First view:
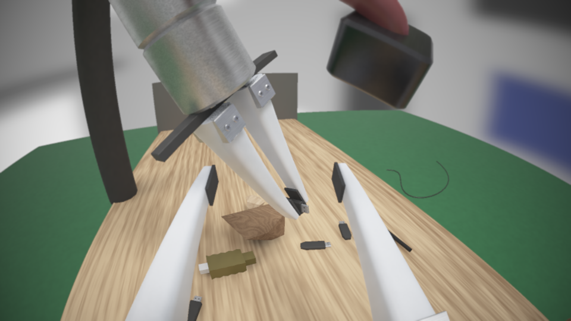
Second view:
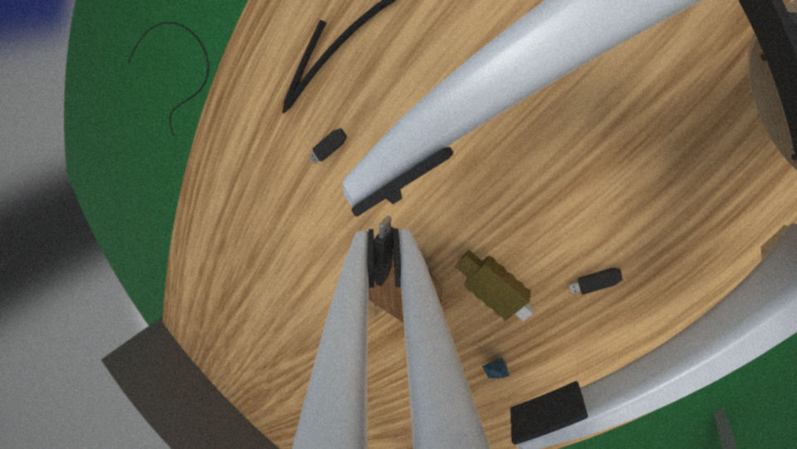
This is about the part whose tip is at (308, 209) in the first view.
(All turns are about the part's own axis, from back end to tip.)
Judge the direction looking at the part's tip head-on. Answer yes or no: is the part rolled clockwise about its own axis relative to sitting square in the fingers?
yes

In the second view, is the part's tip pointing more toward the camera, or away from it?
toward

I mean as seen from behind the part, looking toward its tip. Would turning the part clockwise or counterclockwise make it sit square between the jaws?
clockwise

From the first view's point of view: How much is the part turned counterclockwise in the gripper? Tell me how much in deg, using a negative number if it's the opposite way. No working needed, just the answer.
-28
